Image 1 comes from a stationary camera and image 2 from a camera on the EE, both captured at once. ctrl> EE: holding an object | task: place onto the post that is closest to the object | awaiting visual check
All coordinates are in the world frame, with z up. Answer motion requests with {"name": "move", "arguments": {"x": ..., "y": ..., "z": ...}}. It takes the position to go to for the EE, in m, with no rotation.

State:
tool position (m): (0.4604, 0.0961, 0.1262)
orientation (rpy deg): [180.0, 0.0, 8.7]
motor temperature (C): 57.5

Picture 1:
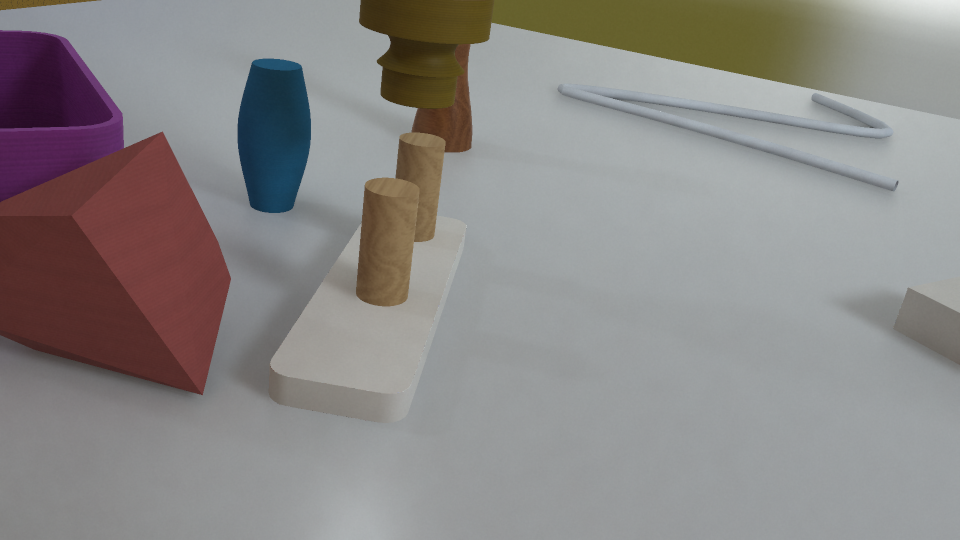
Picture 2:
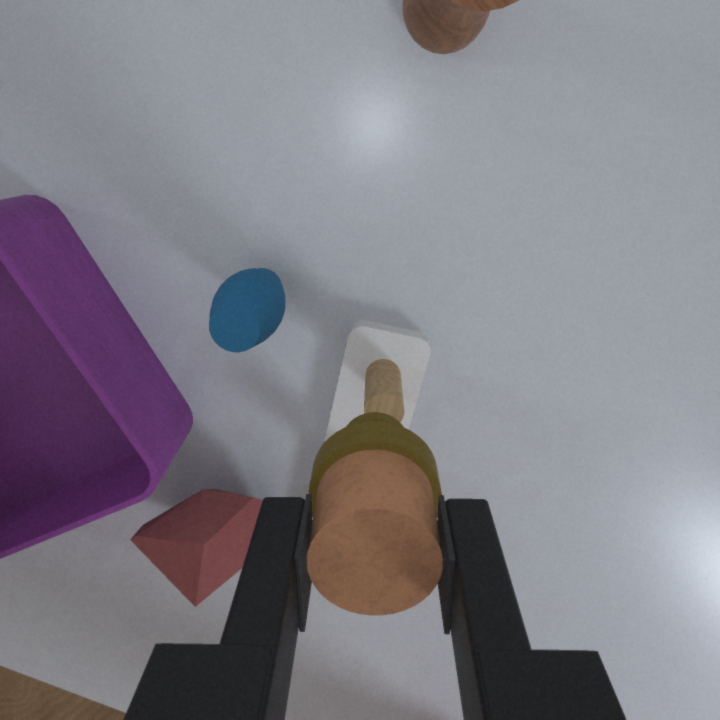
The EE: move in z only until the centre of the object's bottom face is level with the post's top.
{"name": "move", "arguments": {"x": 0.4604, "y": 0.0961, "z": 0.1127}}
